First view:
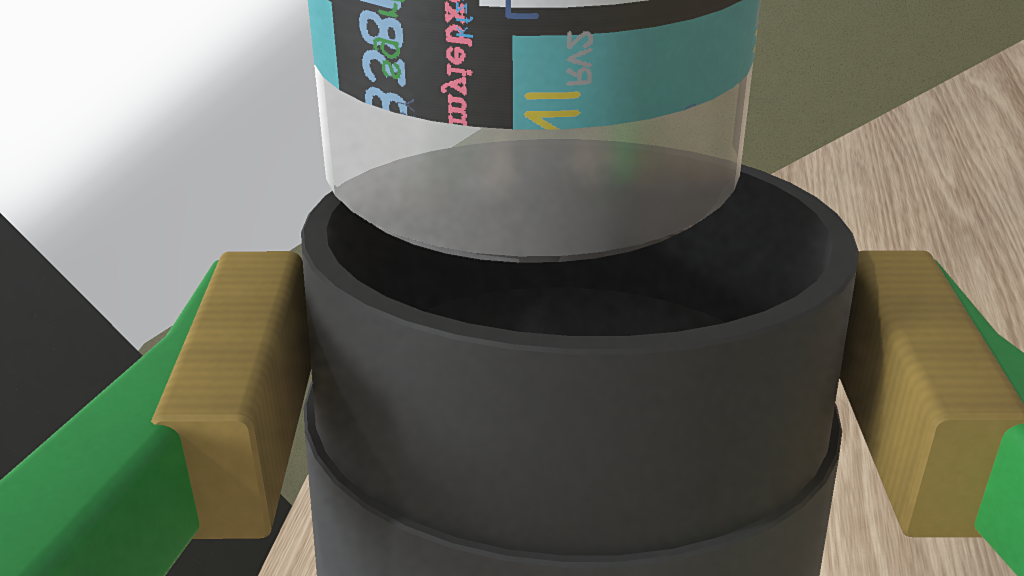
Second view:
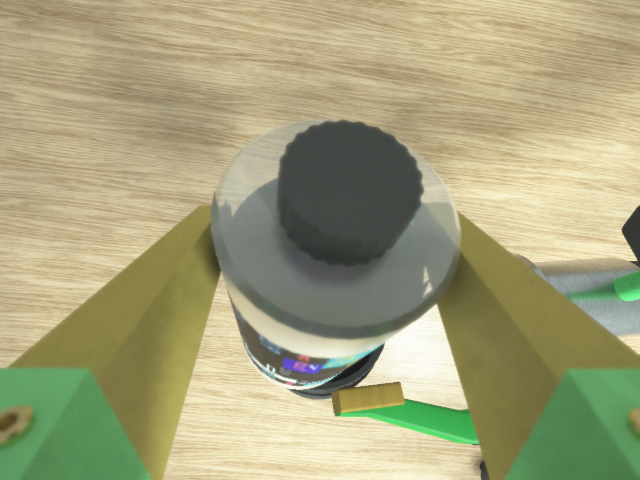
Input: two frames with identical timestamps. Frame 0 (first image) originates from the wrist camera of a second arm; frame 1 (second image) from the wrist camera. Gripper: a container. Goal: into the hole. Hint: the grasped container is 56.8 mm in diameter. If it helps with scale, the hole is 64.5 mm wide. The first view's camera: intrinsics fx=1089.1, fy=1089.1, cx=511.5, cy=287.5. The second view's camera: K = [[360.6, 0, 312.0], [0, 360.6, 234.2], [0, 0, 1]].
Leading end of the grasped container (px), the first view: x=531, y=167
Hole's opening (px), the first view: x=576, y=220
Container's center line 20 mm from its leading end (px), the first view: x=532, y=26
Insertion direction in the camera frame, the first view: [-0.01, 0.90, 0.43]
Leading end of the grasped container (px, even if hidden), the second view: x=298, y=329
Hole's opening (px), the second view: x=321, y=317
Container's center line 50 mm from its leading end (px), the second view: x=308, y=300
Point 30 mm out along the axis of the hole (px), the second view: x=322, y=300
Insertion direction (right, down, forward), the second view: [0.00, 0.46, 0.89]
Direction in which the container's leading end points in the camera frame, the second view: [-0.11, 0.46, 0.88]
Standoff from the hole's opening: 3.1 mm
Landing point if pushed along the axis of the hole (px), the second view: x=299, y=331
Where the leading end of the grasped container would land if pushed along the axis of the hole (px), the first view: x=531, y=187
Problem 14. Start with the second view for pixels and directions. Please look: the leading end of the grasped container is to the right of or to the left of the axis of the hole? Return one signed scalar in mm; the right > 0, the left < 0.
-11.5
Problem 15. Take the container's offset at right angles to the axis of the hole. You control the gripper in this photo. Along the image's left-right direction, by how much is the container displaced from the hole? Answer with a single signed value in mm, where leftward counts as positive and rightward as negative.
+11.5 mm
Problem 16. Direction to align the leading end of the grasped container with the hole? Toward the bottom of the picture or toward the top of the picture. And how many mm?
Up, 7.1 mm
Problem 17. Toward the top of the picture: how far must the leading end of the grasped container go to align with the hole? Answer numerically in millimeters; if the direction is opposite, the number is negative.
7.1
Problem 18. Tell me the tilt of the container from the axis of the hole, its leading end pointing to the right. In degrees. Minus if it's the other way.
-6
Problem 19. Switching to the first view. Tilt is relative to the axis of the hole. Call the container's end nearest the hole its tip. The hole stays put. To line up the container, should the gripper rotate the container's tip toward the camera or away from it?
Rotate the tip 6° toward the camera.
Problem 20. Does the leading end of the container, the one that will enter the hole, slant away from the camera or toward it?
away
